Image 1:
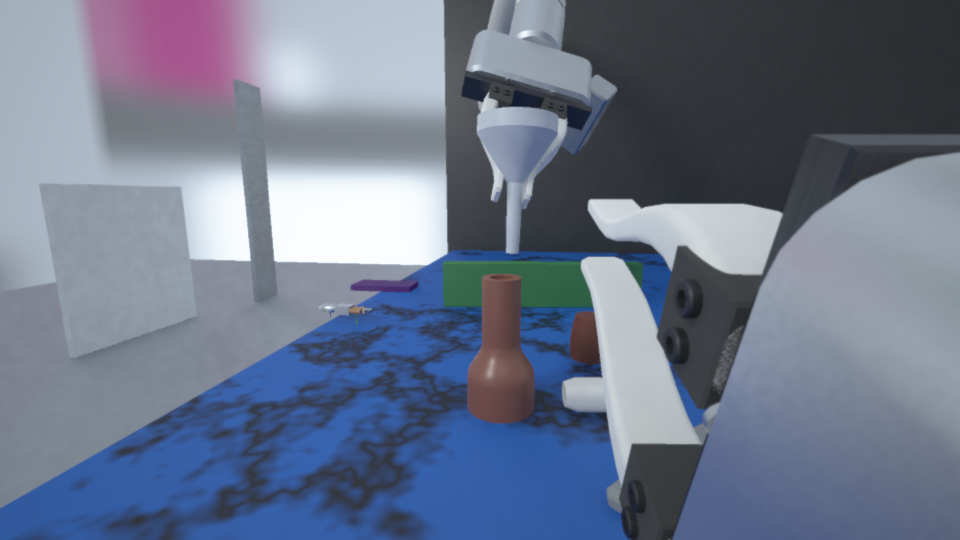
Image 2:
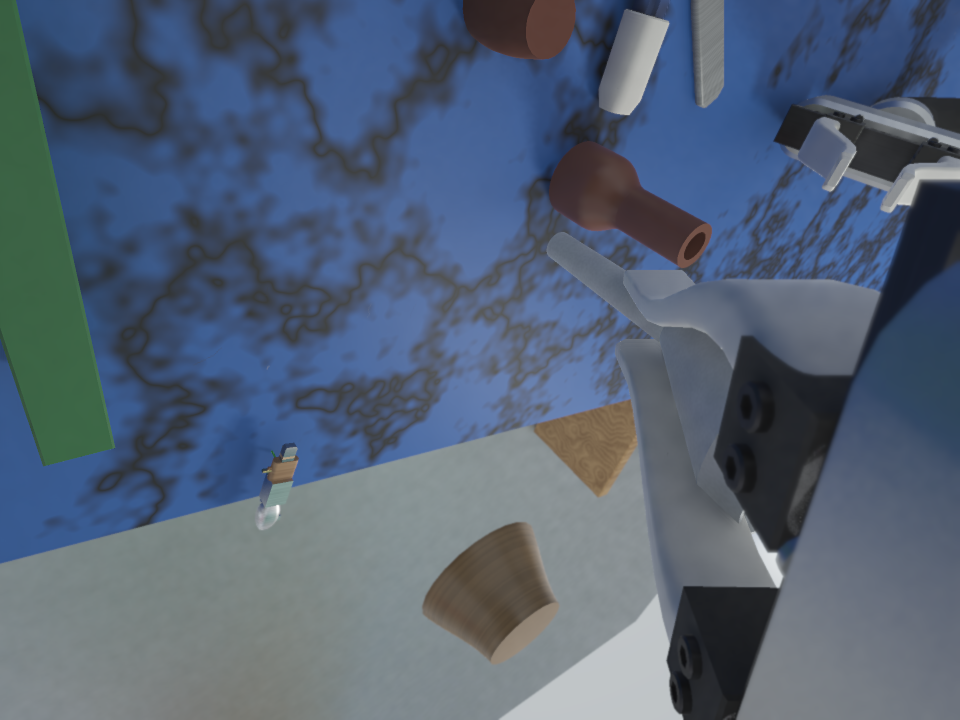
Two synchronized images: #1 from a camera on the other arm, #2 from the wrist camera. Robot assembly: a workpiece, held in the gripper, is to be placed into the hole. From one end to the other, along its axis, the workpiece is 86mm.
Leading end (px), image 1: (512, 253)
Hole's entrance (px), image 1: (501, 277)
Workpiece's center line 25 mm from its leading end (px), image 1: (513, 214)
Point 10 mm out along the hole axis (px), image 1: (501, 256)
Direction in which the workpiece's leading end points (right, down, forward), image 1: [-0.03, 0.99, 0.11]
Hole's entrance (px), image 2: (694, 246)
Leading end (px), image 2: (557, 245)
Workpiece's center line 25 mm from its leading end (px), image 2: (617, 286)
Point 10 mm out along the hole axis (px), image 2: (716, 258)
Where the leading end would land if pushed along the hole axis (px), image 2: (555, 243)
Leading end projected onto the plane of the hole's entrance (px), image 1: (512, 254)
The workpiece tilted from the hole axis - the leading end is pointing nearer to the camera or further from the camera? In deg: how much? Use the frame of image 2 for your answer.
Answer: Further, 4.1°
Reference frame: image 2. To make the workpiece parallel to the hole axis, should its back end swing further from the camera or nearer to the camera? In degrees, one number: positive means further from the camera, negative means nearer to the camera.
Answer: 4.1
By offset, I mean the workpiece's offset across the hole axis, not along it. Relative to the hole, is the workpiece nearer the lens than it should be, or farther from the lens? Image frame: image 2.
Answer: Nearer
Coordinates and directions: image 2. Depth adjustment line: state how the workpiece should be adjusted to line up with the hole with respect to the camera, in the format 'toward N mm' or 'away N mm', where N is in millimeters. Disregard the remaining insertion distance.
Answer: away 76 mm
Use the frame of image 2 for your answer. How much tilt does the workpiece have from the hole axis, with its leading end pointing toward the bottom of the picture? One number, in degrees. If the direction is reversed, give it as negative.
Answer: 0.2
